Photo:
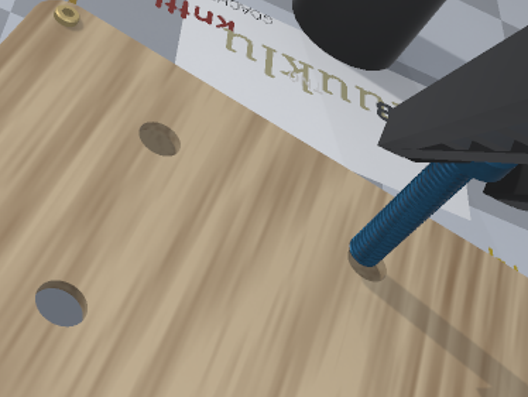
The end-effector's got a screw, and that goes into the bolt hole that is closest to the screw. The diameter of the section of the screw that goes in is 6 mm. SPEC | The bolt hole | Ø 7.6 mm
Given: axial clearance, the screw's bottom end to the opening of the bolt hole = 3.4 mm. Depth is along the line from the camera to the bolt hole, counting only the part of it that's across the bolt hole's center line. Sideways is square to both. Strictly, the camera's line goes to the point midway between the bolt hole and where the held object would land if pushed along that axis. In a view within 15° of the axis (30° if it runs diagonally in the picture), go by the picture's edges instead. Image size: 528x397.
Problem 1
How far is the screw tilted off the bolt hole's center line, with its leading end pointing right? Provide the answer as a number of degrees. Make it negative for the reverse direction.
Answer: -4
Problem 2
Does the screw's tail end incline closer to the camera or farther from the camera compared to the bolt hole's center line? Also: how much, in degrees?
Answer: Closer, 7°
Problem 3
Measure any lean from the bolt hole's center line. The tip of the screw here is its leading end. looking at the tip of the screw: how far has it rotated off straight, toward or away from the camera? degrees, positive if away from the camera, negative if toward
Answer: +7°
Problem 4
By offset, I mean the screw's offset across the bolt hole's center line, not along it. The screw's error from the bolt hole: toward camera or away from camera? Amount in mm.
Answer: Toward camera, 2.7 mm.
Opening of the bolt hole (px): (367, 263)
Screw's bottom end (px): (363, 252)
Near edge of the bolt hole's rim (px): (357, 274)
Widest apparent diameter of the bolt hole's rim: 45 px
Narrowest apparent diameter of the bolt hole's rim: 28 px
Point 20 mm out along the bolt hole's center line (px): (433, 188)
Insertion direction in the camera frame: [-0.43, 0.64, 0.64]
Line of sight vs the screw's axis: 45°
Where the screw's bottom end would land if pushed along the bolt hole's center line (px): (353, 264)
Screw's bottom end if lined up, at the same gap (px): (378, 251)
